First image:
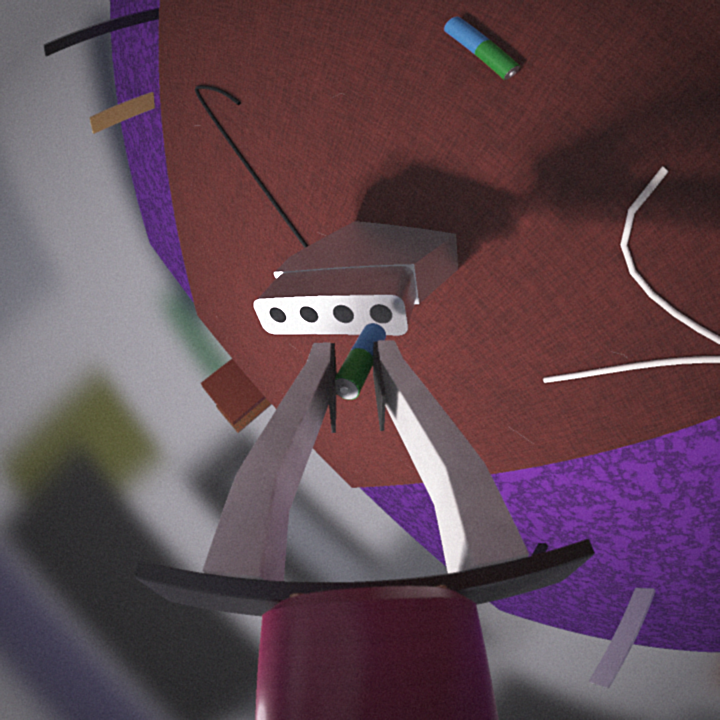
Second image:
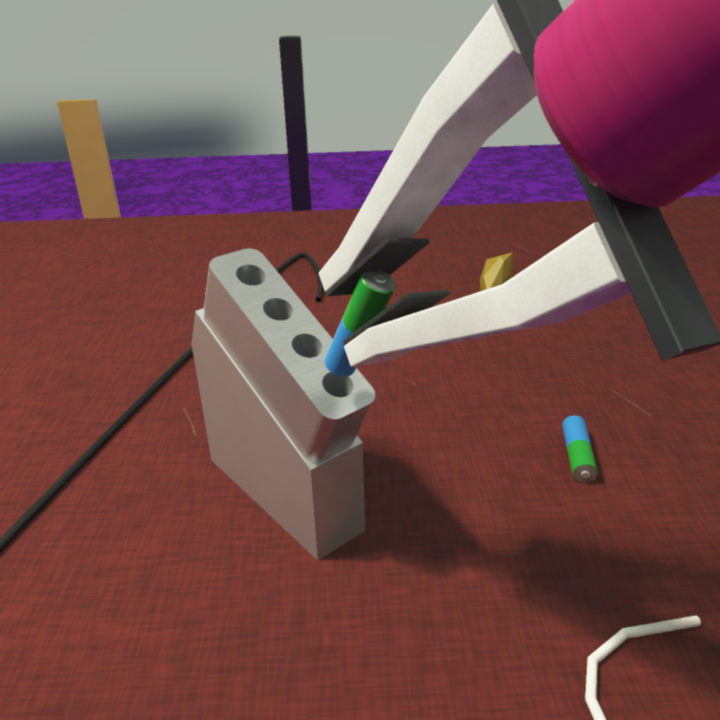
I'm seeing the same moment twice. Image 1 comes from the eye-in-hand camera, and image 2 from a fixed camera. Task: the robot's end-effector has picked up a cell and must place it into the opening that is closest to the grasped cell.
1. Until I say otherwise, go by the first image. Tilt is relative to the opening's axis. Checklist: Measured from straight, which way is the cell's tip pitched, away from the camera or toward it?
The tip is pitched 5° away from the camera.

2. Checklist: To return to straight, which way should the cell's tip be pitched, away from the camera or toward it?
The tip should be pitched 5° toward the camera.

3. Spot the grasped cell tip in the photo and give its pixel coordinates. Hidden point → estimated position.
x=374, y=333

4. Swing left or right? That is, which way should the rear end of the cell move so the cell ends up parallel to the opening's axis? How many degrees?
4° right

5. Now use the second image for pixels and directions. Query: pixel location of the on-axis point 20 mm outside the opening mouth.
x=348, y=356

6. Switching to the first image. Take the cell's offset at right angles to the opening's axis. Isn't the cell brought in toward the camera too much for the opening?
No

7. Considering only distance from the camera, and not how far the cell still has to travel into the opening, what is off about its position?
It is too far from the camera

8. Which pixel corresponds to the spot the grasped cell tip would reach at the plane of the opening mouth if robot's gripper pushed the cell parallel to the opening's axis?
x=380, y=318

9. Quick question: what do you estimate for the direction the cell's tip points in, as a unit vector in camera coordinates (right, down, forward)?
[0.32, -0.60, 0.74]

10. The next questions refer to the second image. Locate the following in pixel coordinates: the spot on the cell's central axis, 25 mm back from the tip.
x=358, y=325

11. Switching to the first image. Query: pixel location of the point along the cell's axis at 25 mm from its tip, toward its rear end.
x=361, y=358

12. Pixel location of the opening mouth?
x=380, y=314

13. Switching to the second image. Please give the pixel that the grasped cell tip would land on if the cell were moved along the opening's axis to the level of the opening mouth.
x=331, y=385

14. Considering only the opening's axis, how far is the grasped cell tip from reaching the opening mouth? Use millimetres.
15.1 mm

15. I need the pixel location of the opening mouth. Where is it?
x=337, y=384

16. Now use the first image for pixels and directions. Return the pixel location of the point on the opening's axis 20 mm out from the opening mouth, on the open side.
x=372, y=334

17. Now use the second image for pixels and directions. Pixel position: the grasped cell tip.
x=339, y=365
